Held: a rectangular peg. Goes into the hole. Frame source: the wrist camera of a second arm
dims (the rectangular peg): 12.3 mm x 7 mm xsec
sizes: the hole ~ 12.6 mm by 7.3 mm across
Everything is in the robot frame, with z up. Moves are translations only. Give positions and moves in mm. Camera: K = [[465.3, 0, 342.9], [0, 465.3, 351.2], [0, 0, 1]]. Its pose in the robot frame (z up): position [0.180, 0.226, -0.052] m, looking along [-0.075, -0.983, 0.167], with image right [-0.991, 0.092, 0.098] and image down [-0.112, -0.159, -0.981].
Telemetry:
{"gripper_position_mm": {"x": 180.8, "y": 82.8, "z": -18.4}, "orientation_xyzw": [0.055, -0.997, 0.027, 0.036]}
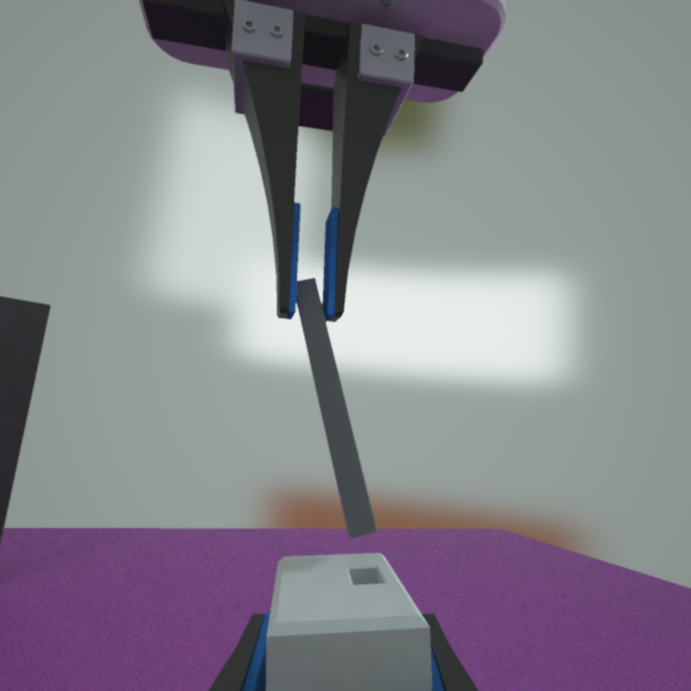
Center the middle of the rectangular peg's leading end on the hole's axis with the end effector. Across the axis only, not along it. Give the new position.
{"x": 181.8, "y": 94.3, "z": -18.6}
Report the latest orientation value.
[0.055, -0.997, 0.027, 0.036]
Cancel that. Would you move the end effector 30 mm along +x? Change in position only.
{"x": 30.0, "y": 0.0, "z": 0.0}
